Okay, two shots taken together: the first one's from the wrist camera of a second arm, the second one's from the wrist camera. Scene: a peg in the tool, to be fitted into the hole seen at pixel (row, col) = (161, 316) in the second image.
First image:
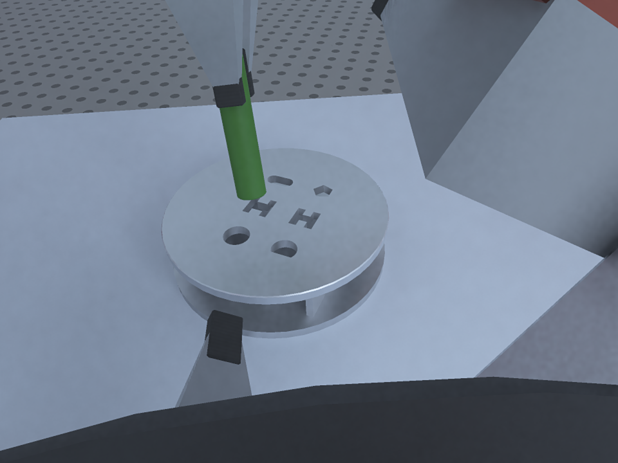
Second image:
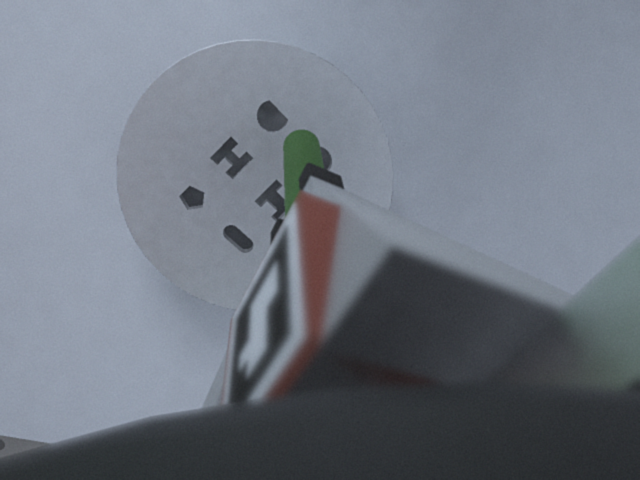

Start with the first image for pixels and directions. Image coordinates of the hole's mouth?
[236, 235]
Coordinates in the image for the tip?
[252, 195]
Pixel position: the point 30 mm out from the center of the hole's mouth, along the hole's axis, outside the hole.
[224, 175]
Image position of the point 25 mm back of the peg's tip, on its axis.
[239, 126]
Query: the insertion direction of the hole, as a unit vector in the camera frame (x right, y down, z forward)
[0.03, 0.73, 0.68]
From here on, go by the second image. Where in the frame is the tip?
[301, 146]
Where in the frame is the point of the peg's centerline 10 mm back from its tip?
[303, 161]
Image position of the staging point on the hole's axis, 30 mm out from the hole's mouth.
[327, 177]
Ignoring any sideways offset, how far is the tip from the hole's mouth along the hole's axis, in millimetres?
24.4 mm
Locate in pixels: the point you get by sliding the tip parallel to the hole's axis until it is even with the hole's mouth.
[296, 138]
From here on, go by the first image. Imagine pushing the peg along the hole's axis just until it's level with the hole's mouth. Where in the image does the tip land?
[259, 243]
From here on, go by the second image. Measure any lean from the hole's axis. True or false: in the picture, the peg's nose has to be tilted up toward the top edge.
False
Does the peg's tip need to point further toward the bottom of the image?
Yes
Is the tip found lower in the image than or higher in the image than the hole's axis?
higher
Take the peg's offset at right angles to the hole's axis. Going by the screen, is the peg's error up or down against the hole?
The error is up on the screen.
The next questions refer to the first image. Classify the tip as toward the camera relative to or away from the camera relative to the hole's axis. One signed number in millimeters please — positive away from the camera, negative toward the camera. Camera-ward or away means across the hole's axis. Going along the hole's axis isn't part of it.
-6.9
